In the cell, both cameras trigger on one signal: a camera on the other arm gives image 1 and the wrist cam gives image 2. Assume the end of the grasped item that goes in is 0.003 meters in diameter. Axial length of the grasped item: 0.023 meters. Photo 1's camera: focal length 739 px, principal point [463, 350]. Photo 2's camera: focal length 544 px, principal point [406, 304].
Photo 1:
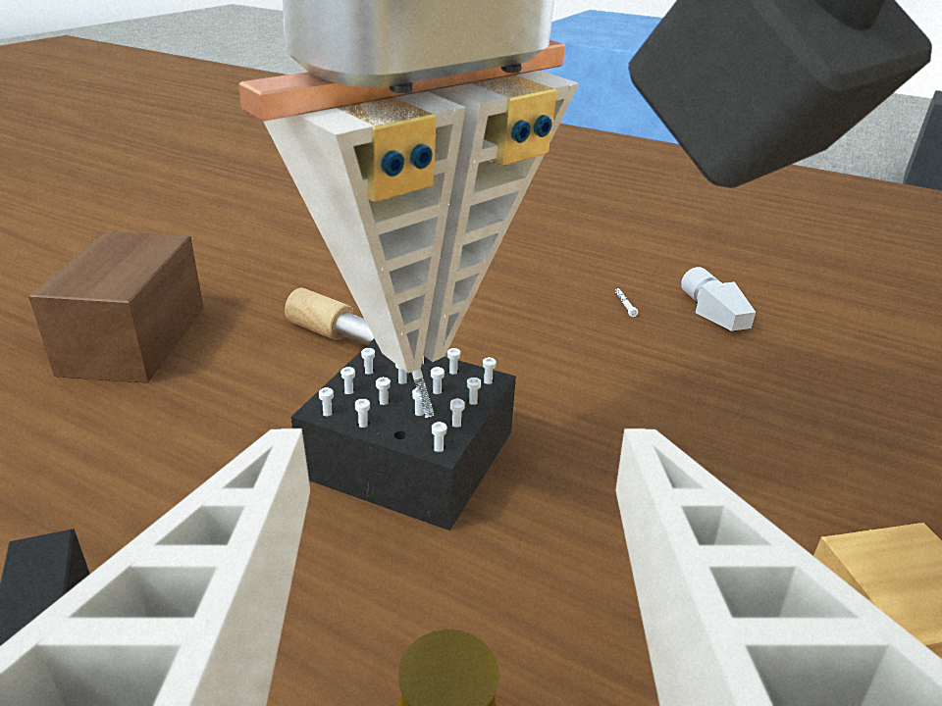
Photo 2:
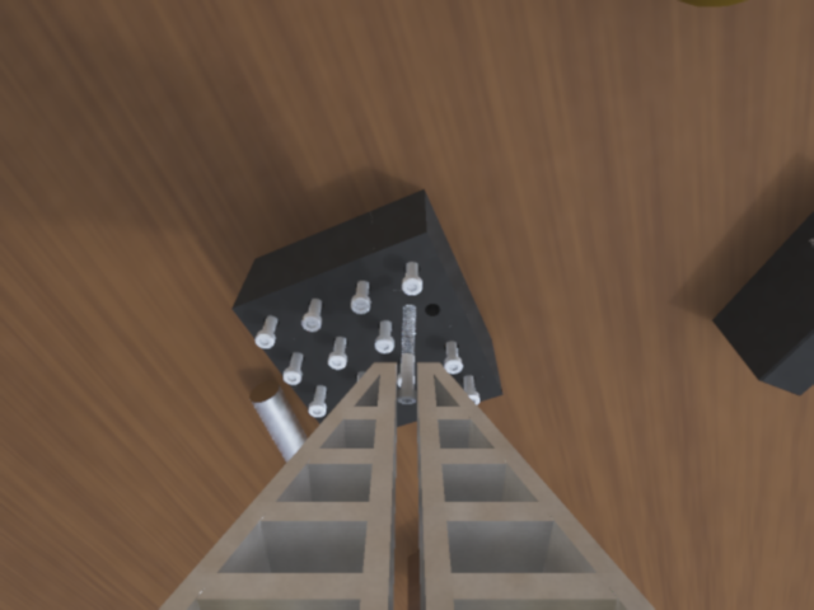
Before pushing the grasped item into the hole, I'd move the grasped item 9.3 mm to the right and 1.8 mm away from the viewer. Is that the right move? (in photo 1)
Not yet. That move goes the wrong way. Tilt the grasped item's back end 16 deg to the right and 23 deg toward the viewer, pivoting on its tip. Move the grasped item 9.3 mm to the left and 1.8 mm away from the viewer. Then slide it straight in.
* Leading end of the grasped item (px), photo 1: [429, 415]
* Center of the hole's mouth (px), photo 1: [400, 435]
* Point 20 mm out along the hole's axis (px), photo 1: [399, 384]
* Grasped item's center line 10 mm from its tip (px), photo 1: [420, 385]
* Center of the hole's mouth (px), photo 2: [432, 310]
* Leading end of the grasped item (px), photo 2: [409, 307]
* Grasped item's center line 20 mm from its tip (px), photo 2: [407, 386]
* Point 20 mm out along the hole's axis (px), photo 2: [435, 359]
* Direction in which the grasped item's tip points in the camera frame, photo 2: [0.03, -0.89, 0.46]
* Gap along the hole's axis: 9.2 mm
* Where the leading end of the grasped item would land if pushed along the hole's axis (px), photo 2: [409, 286]
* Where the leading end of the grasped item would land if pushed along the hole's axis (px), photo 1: [429, 438]
